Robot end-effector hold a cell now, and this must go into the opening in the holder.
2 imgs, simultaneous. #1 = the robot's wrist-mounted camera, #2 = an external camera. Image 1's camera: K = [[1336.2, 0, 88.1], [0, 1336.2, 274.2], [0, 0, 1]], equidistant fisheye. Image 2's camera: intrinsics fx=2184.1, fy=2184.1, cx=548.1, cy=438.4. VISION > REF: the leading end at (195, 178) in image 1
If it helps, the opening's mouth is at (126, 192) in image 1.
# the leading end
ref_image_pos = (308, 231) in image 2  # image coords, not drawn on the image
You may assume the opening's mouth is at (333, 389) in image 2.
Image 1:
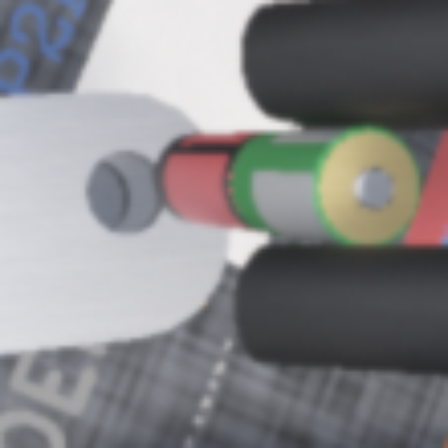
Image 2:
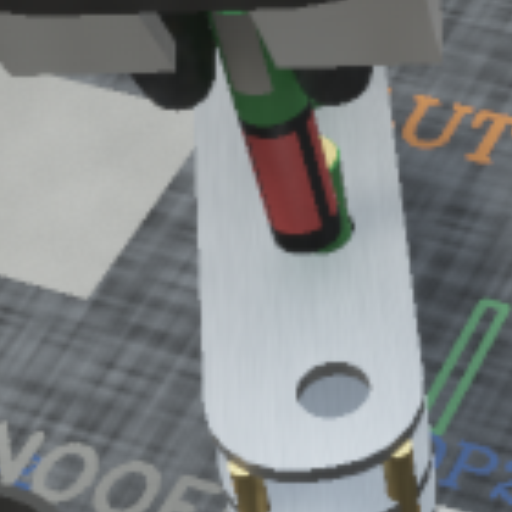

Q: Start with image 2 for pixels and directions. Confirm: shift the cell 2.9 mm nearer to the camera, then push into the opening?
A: No. Swing the cell's rear end 4 deg to the right and 3 deg nearer to the camera, pivoting on its leading end. Then make that move, and slide it straight in.
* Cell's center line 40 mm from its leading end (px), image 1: (349, 187)
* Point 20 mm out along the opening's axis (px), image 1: (179, 183)
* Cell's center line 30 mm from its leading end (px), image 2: (263, 70)
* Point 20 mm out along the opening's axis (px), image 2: (318, 302)
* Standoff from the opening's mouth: 32.2 mm
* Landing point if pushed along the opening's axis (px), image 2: (332, 376)
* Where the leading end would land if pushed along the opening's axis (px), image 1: (106, 193)
